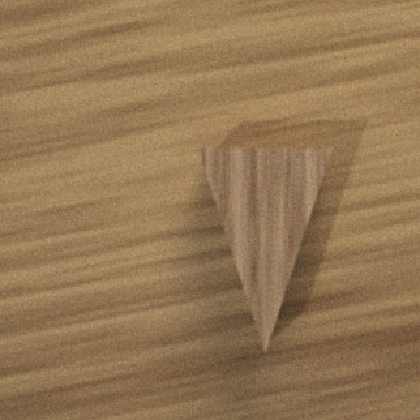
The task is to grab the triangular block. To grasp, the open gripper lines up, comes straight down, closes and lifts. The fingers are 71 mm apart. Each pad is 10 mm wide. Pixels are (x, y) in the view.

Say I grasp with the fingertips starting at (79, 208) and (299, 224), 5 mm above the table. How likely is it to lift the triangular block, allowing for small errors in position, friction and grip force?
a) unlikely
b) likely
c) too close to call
c
